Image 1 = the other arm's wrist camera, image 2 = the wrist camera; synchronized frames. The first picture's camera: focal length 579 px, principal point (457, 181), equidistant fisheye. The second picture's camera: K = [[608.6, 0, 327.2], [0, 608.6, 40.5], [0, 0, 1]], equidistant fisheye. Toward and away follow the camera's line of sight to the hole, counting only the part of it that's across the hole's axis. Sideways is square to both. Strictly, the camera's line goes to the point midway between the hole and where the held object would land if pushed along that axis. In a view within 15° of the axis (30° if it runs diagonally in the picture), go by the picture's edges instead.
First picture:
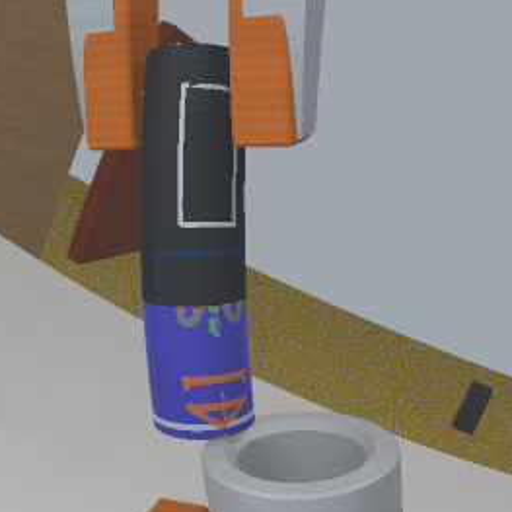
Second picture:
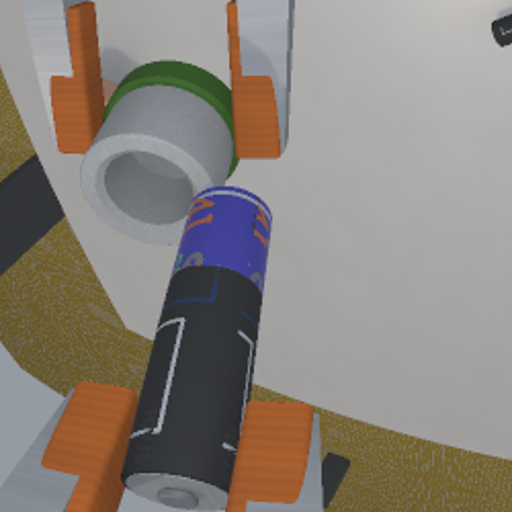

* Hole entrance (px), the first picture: (300, 447)
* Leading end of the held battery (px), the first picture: (204, 422)
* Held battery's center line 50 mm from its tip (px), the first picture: (197, 55)
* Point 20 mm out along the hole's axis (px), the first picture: (290, 294)
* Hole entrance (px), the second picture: (146, 195)
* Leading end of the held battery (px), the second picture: (231, 215)
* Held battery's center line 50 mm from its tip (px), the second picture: (178, 494)
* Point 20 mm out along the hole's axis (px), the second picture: (112, 278)
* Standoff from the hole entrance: 0.4 mm
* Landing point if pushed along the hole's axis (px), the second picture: (231, 213)
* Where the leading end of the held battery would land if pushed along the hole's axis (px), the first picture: (205, 425)
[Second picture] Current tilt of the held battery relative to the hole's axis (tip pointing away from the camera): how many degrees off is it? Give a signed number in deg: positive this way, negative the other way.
-2
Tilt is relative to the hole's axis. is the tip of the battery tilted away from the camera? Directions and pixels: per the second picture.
no
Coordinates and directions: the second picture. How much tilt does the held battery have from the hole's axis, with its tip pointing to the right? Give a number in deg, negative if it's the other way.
-2
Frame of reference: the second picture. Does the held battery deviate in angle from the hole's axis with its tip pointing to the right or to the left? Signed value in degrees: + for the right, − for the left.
-2
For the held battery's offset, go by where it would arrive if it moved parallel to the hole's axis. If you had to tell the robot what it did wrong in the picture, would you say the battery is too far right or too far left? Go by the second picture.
I'd say it's too far right.
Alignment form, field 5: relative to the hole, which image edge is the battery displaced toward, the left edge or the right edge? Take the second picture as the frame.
Right edge
